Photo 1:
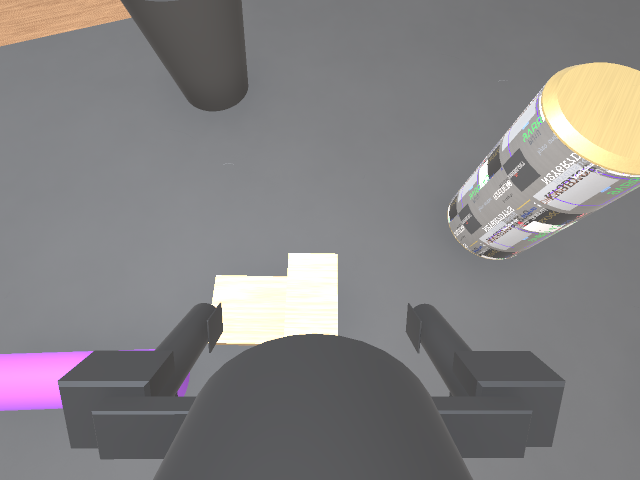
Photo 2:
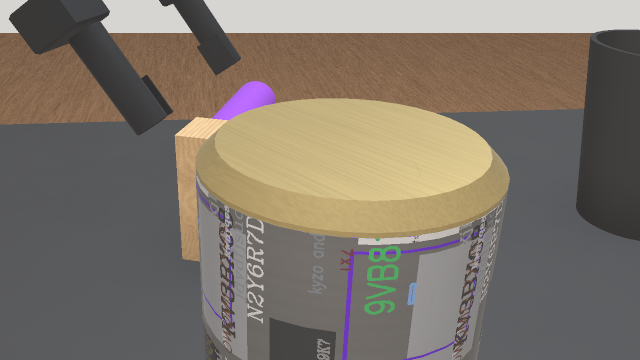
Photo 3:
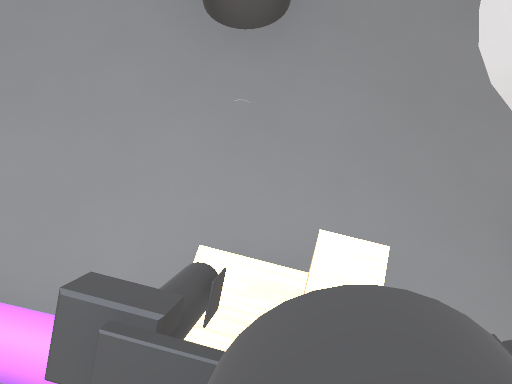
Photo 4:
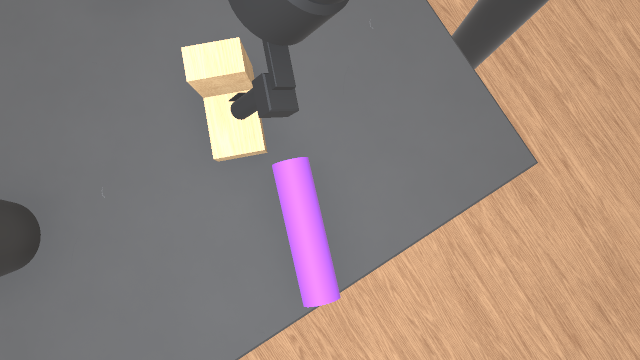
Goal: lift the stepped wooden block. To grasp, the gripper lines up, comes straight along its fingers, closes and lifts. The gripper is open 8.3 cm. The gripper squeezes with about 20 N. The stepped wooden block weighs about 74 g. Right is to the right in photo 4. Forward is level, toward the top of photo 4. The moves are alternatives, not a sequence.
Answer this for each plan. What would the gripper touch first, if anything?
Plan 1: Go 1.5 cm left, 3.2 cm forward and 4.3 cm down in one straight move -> The stepped wooden block
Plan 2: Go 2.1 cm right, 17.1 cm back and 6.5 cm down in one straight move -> The stepped wooden block
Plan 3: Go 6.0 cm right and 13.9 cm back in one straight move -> Nothing
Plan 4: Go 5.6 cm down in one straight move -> Nothing
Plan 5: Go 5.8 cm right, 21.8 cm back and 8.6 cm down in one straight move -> The stepped wooden block
